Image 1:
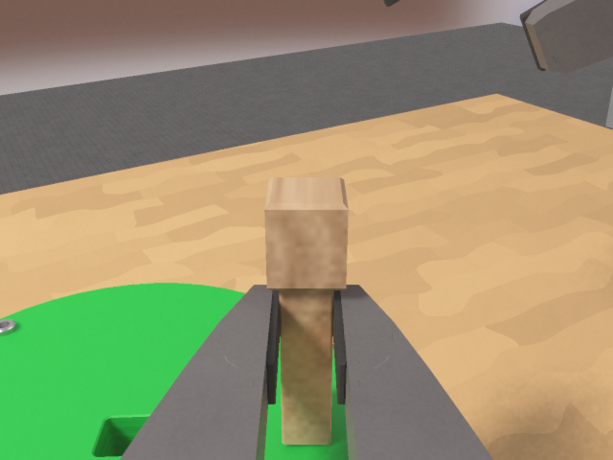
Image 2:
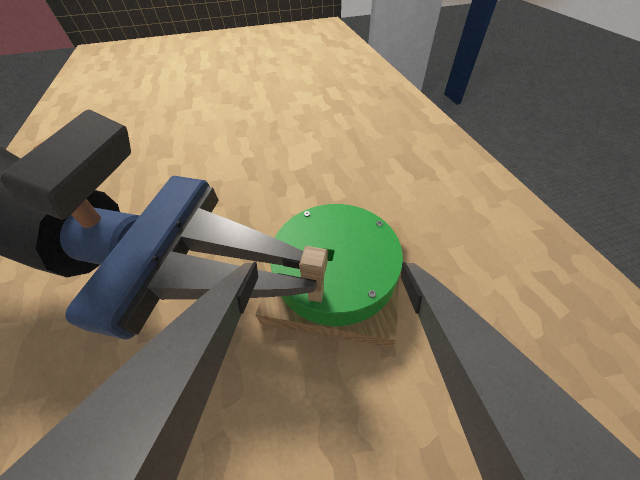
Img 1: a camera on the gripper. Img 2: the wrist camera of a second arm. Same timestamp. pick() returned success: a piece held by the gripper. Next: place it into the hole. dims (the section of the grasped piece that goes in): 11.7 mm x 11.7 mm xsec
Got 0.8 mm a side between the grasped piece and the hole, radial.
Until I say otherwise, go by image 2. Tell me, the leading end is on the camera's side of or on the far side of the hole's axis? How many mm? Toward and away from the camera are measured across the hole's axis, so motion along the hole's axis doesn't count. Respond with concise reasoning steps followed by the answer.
Image 2: leading end at (316, 295), hole at (326, 254)
Image 1: leading end at (306, 428), hole at (126, 434)
Let g be the gap along the axis, d the offset away from image 2's camera, and s the offset to the right in image 2
s ≈ -12.0 mm
In image 2 it looks -35.3 mm out along the axis: 0.57 g + 0.82 d + 0.03 s = -35.3
In image 1 it looks -10.4 mm out along the axis: 0.75 g + 0.06 d + 0.66 s = -10.4
Solving: g = 0.1 mm, d = -42.7 mm
Answer: Camera's side, 42.7 mm
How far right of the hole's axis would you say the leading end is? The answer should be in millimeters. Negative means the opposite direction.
-12.0
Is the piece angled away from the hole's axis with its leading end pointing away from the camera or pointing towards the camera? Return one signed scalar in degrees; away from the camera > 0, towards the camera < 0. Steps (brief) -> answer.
If it were straight, the piece would be seen about 27° from end-on
It's seen about 25° from end-on
Its rear end leans 27 - 25 = 2° towards the camera, so its leading end points away from the camera
Answer: +2
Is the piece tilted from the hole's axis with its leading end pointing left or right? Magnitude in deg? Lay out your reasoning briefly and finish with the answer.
Leading end at (316, 295)
50 mm back along its center line: (314, 266)
If it were straight, that would be at (313, 264)
The difference has a component of 1.2 px right
At about 1.37 px/mm, that's 1.2 / 1.37 = 0.9 mm
Its rear end leans asin(0.9 / 50) = 1° that way, so its leading end points left
Answer: Left, 1 degree
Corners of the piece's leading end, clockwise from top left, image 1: (285, 414), (327, 414), (328, 444), (284, 444)
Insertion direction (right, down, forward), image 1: [0.03, 0.89, 0.45]
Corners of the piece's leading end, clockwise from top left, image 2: (311, 288), (323, 291), (321, 302), (309, 299)
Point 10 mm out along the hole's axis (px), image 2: (326, 248)
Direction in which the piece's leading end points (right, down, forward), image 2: [-0.01, 0.59, 0.81]
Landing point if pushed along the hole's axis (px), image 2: (316, 295)
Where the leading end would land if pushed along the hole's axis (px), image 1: (306, 430)
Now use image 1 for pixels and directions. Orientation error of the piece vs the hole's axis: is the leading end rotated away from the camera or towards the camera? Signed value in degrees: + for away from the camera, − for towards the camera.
-1
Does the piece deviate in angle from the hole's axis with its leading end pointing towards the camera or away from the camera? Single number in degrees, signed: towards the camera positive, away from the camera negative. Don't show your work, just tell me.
+1
